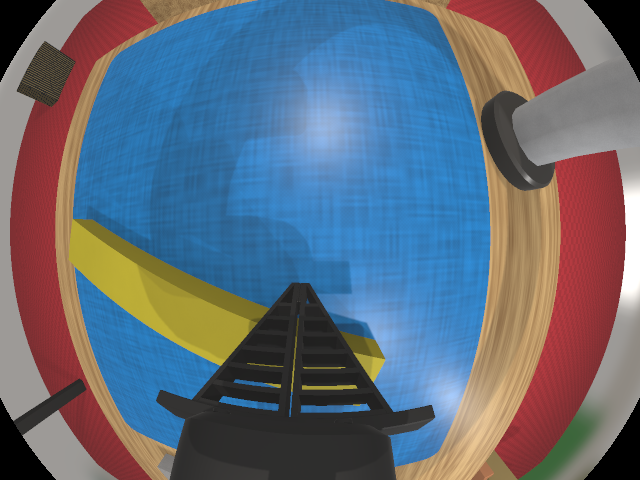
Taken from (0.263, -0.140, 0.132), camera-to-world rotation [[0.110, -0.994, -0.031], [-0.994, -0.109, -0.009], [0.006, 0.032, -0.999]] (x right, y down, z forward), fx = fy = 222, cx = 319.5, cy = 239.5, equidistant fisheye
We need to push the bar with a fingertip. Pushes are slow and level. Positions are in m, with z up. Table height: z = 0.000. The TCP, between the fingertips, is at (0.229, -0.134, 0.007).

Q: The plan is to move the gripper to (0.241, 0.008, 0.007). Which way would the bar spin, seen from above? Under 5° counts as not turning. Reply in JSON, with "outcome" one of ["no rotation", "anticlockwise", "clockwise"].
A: {"outcome": "no rotation"}

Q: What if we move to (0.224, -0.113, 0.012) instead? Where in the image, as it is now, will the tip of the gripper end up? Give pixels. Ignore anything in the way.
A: (264, 295)
